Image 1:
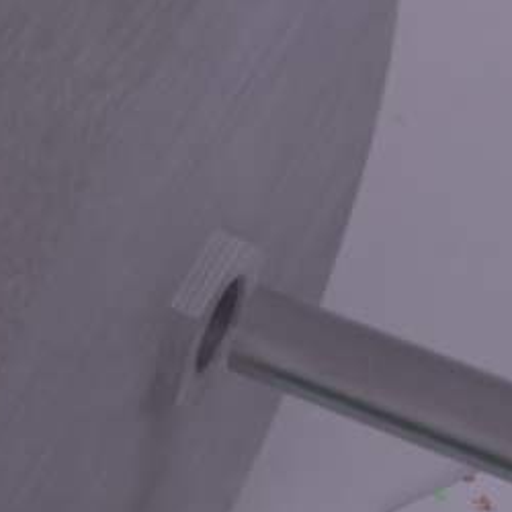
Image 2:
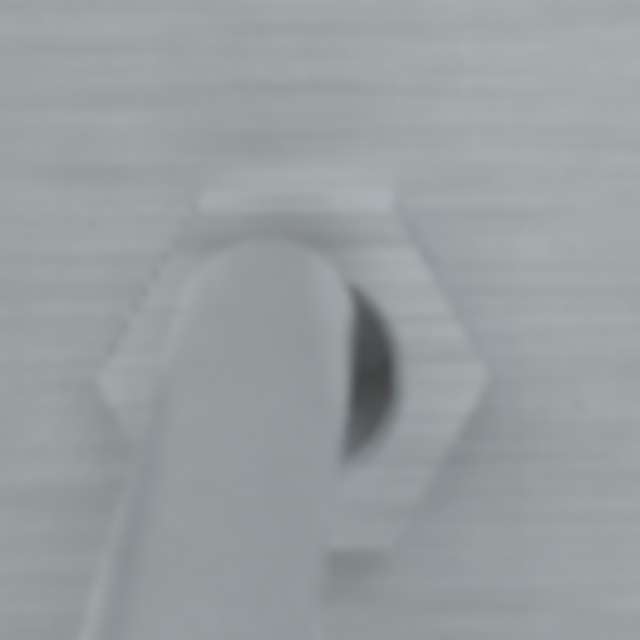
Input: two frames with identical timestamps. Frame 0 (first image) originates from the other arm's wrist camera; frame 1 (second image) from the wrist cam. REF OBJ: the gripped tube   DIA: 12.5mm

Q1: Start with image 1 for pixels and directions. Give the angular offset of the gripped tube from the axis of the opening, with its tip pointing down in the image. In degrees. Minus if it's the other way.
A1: +2
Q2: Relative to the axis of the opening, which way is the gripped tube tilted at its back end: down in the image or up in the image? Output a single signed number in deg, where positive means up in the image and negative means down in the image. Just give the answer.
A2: +2
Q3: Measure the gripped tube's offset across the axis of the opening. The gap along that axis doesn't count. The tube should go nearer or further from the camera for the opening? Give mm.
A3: Further, 5.2 mm.
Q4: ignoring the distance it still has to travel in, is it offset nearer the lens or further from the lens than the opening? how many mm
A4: nearer the lens, 5.2 mm
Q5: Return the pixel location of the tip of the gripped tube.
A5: [246, 327]
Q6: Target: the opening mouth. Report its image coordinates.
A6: [221, 327]
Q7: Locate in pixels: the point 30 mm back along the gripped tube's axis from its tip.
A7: [456, 410]
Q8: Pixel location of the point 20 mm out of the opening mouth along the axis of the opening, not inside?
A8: [354, 383]
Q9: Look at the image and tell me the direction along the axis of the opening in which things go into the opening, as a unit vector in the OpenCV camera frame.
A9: [-0.89, -0.38, 0.25]
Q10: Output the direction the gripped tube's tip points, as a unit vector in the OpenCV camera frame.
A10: [-0.91, -0.35, 0.23]
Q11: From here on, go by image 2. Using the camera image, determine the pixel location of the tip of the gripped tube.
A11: [266, 328]
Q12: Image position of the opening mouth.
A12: [293, 379]
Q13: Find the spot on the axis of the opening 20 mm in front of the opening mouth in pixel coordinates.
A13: [262, 497]
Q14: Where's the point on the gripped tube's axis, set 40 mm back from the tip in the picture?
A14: [212, 586]
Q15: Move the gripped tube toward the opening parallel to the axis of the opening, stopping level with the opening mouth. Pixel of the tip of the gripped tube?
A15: [272, 305]
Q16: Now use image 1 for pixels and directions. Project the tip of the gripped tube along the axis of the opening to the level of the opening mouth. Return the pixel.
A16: [216, 314]
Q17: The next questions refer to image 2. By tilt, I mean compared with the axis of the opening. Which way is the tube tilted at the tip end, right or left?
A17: Left
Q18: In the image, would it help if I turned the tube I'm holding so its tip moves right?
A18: Yes
